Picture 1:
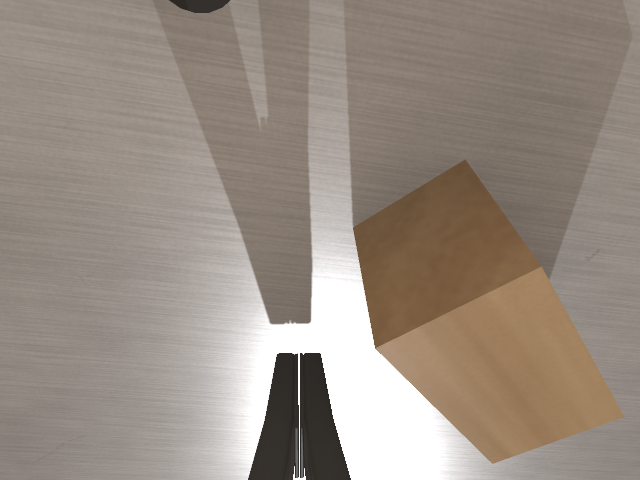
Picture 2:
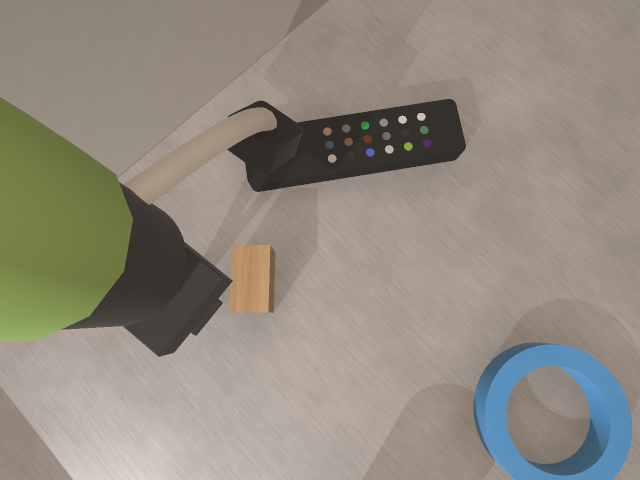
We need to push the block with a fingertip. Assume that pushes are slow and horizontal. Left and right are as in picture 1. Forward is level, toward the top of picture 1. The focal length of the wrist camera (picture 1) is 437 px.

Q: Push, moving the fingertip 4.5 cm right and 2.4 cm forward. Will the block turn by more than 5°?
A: Yes
